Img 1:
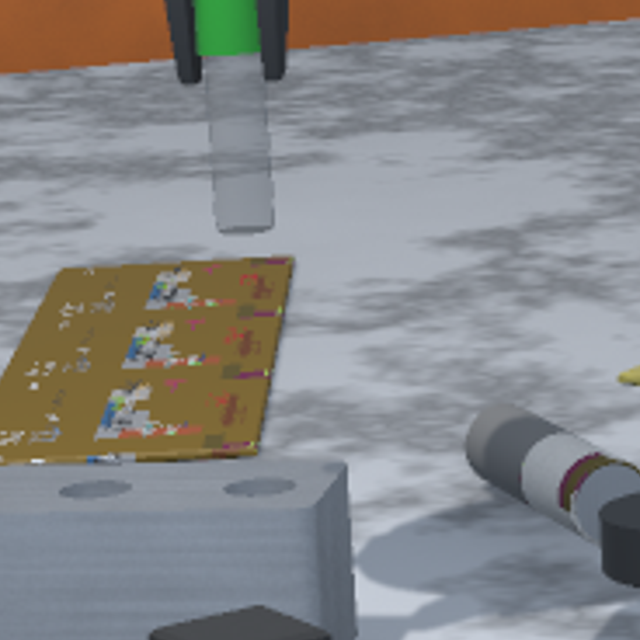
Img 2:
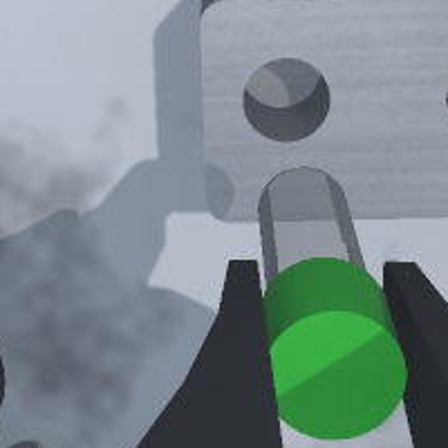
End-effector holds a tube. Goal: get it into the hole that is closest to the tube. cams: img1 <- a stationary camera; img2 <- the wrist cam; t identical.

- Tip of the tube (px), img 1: [245, 230]
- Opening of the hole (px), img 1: [259, 487]
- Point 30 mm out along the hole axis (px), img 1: [246, 286]
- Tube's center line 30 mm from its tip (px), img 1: [231, 27]
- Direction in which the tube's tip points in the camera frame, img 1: [0.07, 1.00, 0.06]
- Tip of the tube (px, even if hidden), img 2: [301, 205]
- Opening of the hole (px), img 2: [286, 100]
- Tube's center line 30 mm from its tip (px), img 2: [326, 336]
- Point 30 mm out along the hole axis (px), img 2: [300, 177]
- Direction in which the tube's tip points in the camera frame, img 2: [0.05, -0.29, 0.96]
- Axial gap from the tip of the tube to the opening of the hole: 38.3 mm
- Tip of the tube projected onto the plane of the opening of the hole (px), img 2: [283, 101]
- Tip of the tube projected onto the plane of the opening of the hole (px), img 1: [262, 487]
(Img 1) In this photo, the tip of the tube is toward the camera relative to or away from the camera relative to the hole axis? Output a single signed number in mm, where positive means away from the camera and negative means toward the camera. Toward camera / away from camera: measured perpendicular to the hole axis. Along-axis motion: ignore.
0.1
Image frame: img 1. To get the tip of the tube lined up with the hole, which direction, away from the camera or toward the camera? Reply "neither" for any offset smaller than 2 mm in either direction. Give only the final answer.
neither
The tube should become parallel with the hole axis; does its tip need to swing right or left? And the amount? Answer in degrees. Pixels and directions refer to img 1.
0 degrees
